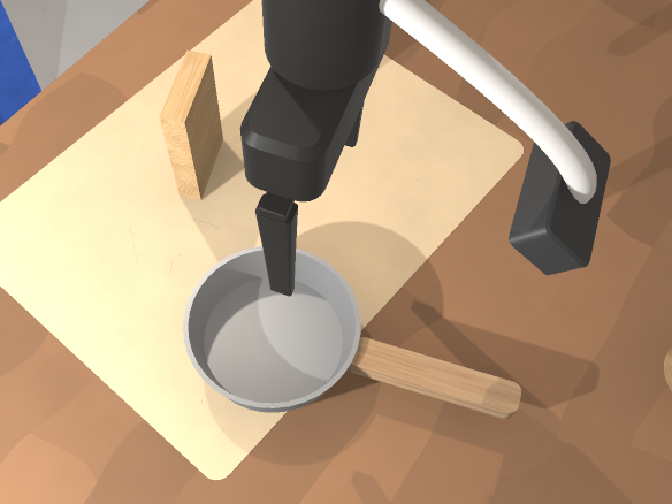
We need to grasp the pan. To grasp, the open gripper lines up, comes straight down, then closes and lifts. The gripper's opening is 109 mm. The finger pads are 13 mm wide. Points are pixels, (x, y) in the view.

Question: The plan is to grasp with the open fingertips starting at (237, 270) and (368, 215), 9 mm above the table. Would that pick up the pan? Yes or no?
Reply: No
